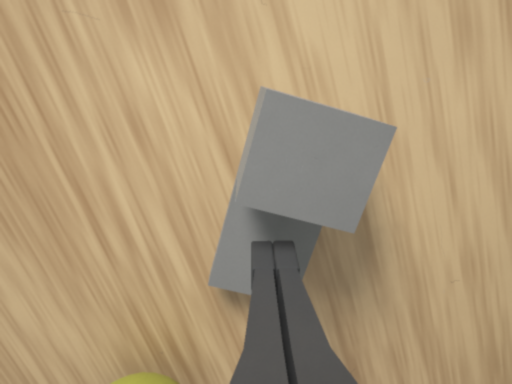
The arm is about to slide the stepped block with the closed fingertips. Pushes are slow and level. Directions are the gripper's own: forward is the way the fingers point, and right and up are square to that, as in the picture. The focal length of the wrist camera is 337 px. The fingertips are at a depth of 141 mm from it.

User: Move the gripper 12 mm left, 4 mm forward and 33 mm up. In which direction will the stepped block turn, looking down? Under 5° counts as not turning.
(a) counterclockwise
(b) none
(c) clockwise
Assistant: c

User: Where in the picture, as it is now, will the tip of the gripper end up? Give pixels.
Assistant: (243, 181)

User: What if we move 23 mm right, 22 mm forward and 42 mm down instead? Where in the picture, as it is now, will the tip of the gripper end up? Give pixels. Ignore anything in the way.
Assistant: (309, 297)

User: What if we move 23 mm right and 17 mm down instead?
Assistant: (322, 287)

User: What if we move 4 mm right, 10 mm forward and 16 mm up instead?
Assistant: (279, 213)
